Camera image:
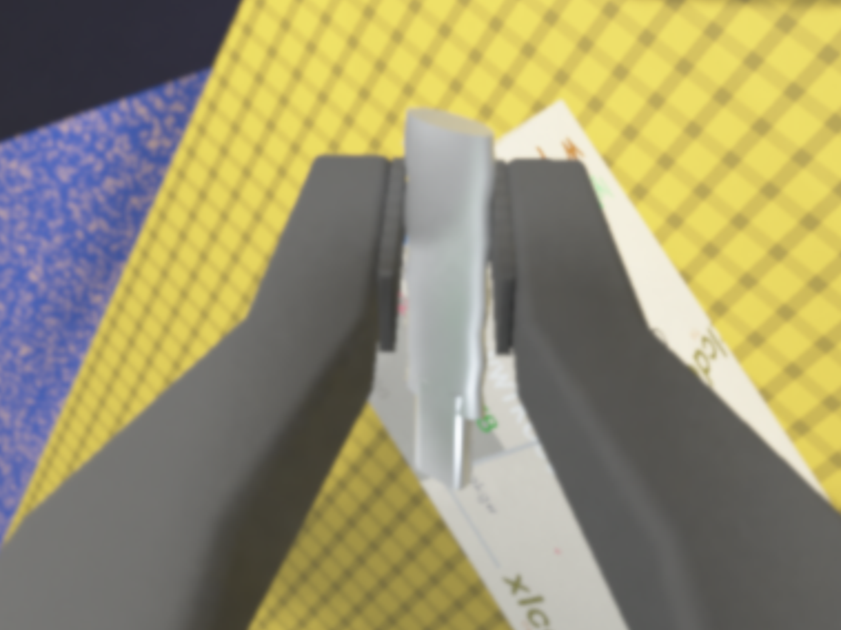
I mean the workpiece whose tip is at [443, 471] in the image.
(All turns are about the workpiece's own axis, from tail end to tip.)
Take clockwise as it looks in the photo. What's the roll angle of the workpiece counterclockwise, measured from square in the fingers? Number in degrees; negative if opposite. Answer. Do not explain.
-32
